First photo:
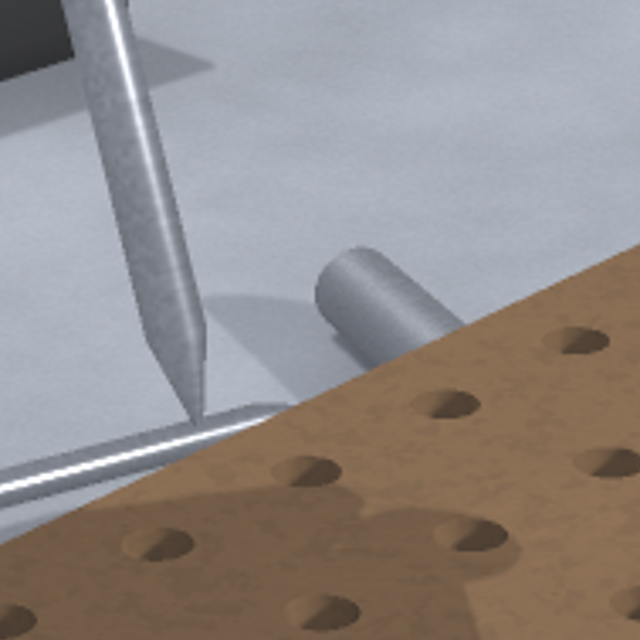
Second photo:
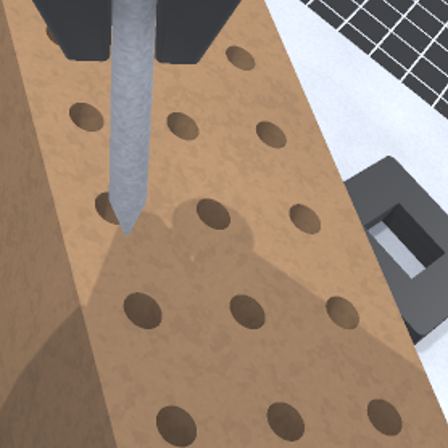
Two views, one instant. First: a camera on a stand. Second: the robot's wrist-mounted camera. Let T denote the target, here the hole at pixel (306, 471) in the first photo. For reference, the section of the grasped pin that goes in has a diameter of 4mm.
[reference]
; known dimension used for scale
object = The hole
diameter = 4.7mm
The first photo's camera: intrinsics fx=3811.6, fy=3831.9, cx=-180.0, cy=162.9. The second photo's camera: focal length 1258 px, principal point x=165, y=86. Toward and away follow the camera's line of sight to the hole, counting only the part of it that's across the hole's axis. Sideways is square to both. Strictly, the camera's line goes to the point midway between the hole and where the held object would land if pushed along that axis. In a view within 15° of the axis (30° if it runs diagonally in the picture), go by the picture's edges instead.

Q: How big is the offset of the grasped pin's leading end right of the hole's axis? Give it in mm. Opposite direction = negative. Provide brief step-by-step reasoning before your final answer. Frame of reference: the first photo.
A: Tip at x=199, y=425, hole at x=306, y=471
Gap along the axis ≈ 5.1 mm
Pushed straight in, it lands at x=201, y=496
Its miss has a component of 105.3 px left
Scale that way ≈ 15.49 px/mm
Offset = 105.3 / 15.49 = 6.8 mm
Final answer: -6.8
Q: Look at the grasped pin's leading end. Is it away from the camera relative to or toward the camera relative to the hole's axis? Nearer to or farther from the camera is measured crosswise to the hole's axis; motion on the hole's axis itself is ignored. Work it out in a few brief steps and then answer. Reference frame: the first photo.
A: The first photo: tip at x=199, y=425, hole at x=306, y=471
The second photo: tip at x=126, y=233, hole at x=113, y=208
Let g be the gap along the axis, d the offset away from the first photo's camera, and s the offset to the right in the first photo
s ≈ -6.8 mm
In the first photo it looks 3.1 mm out along the axis: 0.9 g + 0.43 d + 0.01 s = 3.1
In the second photo it looks 2.8 mm across the axis (right is positive): -1.0 d + 0.09 s = 2.8
Solving: g = 5.2 mm, d = -3.4 mm
Final answer: toward
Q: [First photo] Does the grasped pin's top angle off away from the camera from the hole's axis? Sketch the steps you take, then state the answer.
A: If it were straight, the grasped pin would be seen about 65° from end-on
It's seen about 85° from end-on
Its top leans 85 - 65 = 20° away from the camera, so its tip points toward the camera
Final answer: yes
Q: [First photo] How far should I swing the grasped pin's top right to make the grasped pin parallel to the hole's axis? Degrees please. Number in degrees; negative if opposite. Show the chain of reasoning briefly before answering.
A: Tip at x=199, y=425
20 mm back along its center line: x=123, y=121
If it were straight, that would be at x=188, y=132
The difference has a component of 66.6 px left
At about 15.86 px/mm, that's 66.6 / 15.86 = 4.2 mm
Its top leans asin(4.2 / 20) = 12° that way, so its tip points right
Final answer: 12
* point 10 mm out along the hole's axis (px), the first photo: x=302, y=330
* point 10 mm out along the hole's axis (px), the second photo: x=149, y=155
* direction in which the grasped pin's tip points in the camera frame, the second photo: [-0.04, 0.71, 0.71]
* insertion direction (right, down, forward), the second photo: [-0.44, 0.65, 0.63]
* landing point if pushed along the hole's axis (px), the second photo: x=107, y=259
